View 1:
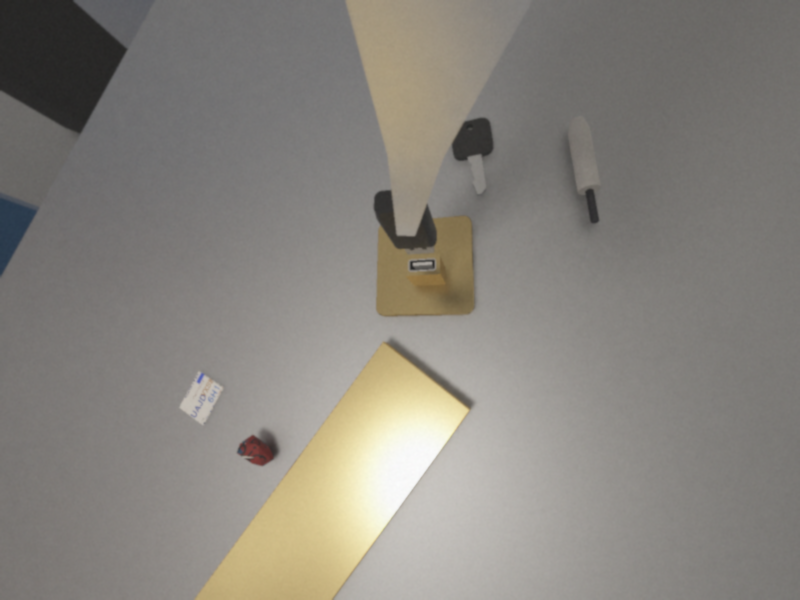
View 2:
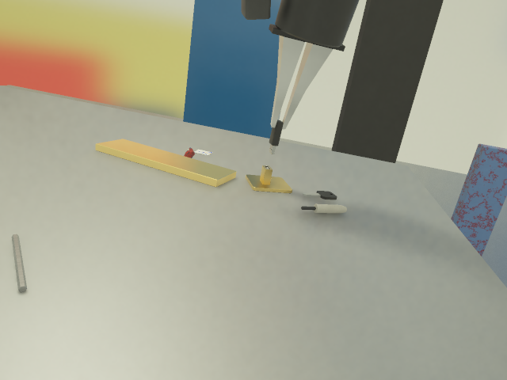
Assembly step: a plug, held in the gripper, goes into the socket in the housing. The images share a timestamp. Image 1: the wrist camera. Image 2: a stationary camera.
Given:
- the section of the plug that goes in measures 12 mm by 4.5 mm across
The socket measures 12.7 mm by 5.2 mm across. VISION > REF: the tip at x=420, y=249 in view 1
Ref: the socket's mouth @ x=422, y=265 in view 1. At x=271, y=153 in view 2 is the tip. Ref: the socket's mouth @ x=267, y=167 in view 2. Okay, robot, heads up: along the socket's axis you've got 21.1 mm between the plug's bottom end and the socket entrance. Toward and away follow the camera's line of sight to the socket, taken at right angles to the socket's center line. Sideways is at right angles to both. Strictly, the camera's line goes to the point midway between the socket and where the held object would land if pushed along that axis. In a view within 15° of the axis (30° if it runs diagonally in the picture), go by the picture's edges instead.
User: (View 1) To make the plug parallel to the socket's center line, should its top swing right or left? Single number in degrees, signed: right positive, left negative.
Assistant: -1
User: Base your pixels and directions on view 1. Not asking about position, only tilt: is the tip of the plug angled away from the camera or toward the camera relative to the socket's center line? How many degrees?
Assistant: 3° toward
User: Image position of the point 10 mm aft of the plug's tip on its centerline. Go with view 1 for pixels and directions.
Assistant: x=416, y=240
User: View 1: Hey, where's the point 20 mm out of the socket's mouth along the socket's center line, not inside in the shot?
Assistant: x=413, y=252
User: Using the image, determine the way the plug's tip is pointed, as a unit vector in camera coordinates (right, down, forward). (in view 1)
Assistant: [0.26, 0.26, 0.93]
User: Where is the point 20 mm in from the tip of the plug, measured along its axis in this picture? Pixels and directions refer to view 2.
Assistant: x=274, y=138
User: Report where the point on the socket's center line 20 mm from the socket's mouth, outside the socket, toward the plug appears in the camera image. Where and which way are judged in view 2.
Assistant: x=269, y=153
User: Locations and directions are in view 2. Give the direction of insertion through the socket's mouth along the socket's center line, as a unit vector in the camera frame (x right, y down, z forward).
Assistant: [-0.16, 0.93, 0.33]
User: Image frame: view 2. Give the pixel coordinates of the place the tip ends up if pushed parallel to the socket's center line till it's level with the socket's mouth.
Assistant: x=268, y=168
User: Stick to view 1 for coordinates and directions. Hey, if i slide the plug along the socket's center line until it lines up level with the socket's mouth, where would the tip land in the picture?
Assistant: x=428, y=263
